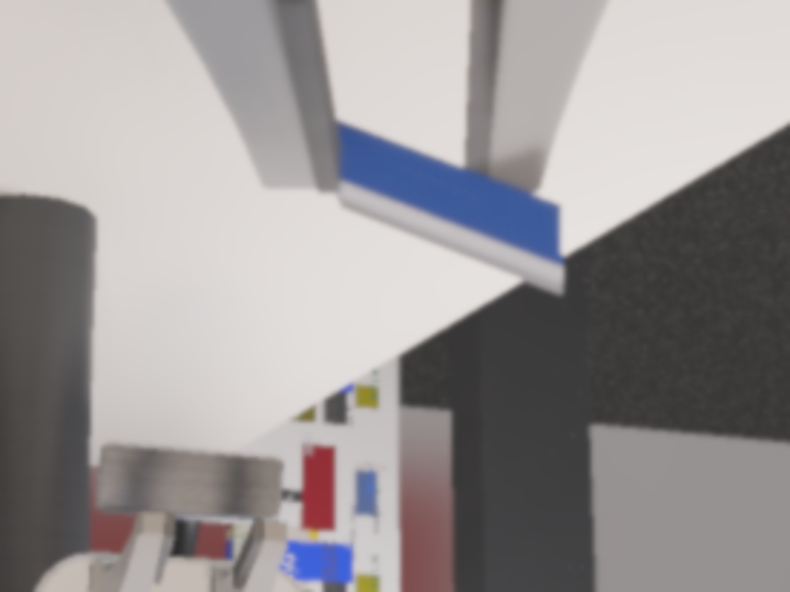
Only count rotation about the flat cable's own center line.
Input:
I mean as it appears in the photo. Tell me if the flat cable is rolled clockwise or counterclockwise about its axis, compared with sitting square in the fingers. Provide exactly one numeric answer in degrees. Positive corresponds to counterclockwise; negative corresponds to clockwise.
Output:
-23

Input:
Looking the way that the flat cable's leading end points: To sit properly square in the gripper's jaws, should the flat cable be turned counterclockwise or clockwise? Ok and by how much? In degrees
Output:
23° counterclockwise
